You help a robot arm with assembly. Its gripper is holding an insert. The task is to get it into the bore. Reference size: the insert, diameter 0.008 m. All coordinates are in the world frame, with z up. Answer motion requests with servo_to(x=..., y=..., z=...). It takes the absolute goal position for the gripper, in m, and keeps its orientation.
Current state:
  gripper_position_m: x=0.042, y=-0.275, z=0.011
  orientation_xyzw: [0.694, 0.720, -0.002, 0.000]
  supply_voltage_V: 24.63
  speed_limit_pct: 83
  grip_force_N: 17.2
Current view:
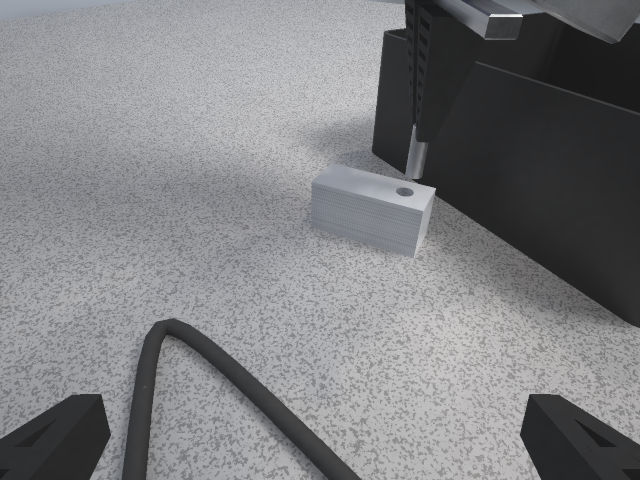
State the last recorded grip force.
17.2 N
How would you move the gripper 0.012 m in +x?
servo_to(x=0.054, y=-0.275, z=0.011)
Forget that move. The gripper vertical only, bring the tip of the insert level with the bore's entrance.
servo_to(x=0.042, y=-0.275, z=0.003)
